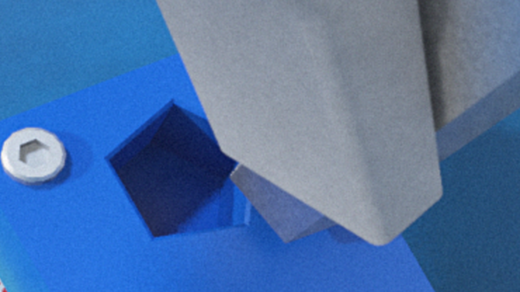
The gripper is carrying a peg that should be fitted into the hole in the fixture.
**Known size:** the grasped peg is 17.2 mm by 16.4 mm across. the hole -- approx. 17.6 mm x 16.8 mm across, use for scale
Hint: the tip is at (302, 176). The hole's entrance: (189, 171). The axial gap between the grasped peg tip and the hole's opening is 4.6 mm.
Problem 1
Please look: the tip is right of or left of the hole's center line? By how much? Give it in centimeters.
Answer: Right, 1.29 cm

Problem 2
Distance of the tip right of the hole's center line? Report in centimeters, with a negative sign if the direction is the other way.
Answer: 1.29

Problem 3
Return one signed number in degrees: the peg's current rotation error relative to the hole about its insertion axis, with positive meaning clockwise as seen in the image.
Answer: -10.4

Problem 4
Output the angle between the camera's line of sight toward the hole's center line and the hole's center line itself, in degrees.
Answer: 19.8°

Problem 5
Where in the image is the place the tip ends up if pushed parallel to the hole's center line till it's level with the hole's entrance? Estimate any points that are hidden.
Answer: (291, 186)
